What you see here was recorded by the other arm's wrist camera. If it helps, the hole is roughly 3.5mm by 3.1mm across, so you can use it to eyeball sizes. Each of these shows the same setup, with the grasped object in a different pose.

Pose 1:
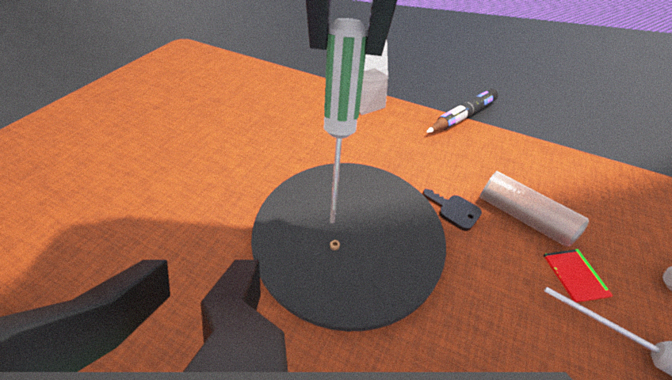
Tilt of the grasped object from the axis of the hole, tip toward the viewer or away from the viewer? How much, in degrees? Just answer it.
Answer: 14° toward

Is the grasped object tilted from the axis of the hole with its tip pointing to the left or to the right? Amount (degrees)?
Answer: 2° left
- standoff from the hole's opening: 20.6 mm

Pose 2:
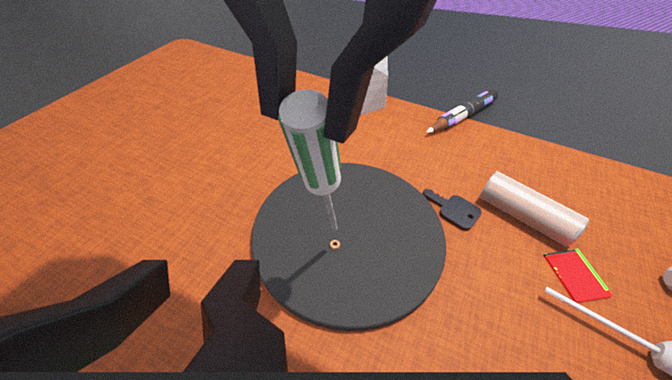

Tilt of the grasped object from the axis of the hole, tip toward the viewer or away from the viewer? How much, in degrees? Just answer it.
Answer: 14° away

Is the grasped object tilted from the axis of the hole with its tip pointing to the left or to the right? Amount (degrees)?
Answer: 6° right
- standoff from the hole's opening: 18.1 mm

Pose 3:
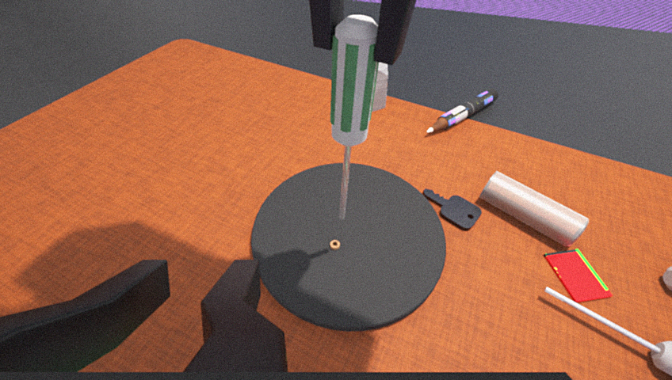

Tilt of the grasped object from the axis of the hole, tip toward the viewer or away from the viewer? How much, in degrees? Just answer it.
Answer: 2° toward

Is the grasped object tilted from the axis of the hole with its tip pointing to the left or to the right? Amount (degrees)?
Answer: 1° left
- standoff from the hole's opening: 26.0 mm
